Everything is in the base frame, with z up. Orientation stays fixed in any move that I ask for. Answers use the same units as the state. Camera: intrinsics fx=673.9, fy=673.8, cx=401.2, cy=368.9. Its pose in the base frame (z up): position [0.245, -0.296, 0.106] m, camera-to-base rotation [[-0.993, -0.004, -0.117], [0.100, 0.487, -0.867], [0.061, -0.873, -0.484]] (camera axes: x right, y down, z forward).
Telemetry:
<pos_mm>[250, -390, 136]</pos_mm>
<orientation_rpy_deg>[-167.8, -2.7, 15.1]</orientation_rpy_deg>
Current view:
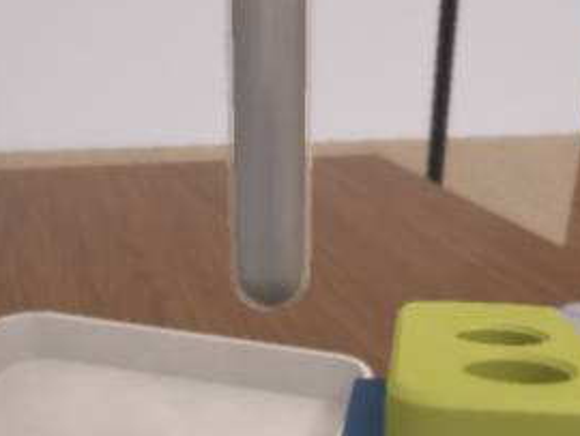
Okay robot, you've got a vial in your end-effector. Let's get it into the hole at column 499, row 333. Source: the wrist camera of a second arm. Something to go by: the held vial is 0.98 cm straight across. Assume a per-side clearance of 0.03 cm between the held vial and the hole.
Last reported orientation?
[-167.8, -2.7, 15.1]
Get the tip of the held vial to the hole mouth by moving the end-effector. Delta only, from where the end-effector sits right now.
[-27, 11, 2]
